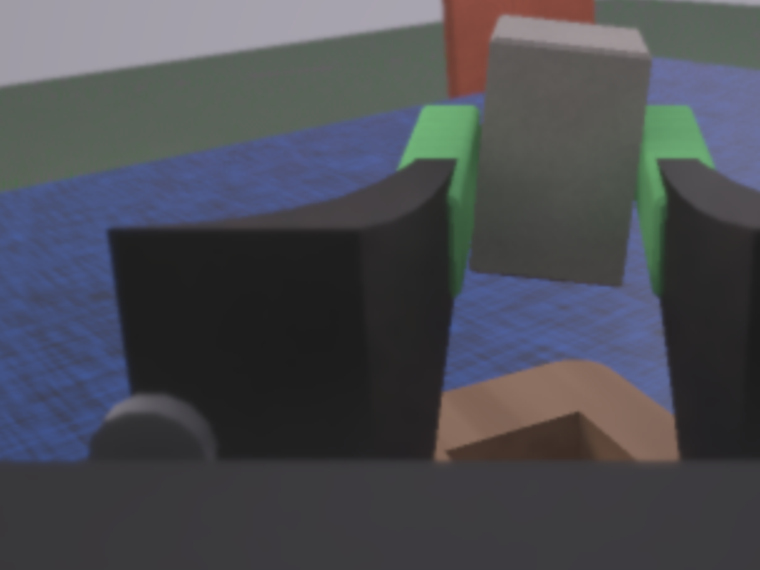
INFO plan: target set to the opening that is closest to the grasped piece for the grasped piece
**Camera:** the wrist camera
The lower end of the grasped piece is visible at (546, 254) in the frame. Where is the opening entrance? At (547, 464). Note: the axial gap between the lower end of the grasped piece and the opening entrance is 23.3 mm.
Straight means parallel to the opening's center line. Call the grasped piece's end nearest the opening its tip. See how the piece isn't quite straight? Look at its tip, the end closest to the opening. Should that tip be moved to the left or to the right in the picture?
Right

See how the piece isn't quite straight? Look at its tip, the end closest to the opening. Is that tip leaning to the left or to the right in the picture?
Left

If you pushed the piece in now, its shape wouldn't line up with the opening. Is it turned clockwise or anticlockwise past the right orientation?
It's turned clockwise past it.

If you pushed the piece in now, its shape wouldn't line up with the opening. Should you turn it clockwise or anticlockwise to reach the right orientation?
Turn it anticlockwise.

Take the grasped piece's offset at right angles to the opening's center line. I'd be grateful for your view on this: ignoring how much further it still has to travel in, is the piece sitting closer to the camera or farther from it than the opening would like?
farther

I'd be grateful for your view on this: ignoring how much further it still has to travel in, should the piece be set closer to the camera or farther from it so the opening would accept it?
closer

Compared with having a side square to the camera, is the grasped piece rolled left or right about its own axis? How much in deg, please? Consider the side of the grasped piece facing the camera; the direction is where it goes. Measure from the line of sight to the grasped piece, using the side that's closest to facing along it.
Right, 2°
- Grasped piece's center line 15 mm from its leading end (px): (561, 115)
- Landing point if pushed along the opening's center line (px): (555, 456)
